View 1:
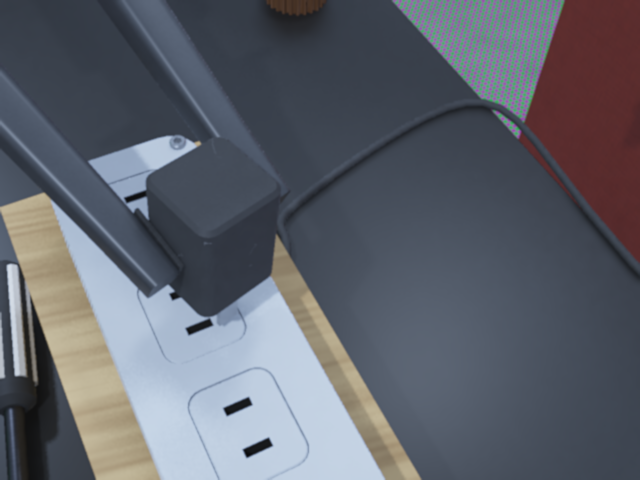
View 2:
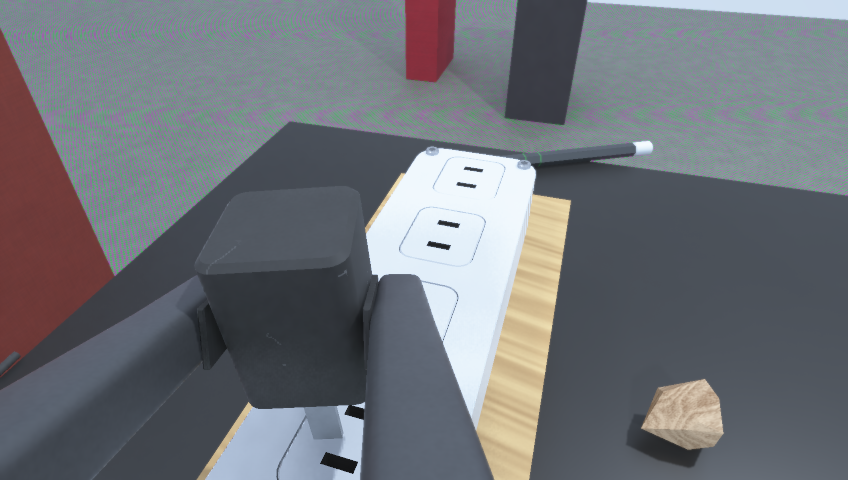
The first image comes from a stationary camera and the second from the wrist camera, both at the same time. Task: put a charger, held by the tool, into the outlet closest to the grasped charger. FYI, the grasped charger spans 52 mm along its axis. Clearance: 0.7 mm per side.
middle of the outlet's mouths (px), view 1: (191, 309)
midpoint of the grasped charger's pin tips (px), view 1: (212, 304)
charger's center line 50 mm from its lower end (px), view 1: (213, 187)
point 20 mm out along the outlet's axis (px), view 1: (184, 269)
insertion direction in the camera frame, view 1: [-0.04, 0.59, 0.80]
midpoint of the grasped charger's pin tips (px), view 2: (332, 412)
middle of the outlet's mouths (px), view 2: (350, 437)
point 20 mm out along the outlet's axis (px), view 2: (343, 380)
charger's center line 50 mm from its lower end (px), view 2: (284, 230)
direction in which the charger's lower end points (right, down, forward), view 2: [0.07, 0.81, 0.58]
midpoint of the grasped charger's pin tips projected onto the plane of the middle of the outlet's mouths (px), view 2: (333, 419)
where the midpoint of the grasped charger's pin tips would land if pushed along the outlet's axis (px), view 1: (212, 310)
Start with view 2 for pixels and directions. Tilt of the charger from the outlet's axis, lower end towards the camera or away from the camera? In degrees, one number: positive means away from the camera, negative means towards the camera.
-3
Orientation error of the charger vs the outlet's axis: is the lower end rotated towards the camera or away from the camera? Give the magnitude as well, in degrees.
towards, 3 degrees
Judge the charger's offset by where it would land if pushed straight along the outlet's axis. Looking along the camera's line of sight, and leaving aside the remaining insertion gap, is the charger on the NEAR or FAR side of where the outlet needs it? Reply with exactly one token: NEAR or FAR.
FAR
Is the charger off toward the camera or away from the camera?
away from the camera
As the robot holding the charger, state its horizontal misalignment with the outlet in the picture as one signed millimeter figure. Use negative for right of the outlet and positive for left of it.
+3.2 mm
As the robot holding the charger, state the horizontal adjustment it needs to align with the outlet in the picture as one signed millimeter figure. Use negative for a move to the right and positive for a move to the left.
-3.2 mm
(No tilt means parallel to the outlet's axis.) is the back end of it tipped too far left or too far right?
left
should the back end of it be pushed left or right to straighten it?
right
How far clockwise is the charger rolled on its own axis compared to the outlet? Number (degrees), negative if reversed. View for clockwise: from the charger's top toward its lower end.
-17
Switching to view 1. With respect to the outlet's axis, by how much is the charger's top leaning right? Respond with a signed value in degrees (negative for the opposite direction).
5
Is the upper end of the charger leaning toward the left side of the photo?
No
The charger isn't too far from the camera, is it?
No, it isn't.
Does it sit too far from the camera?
No.
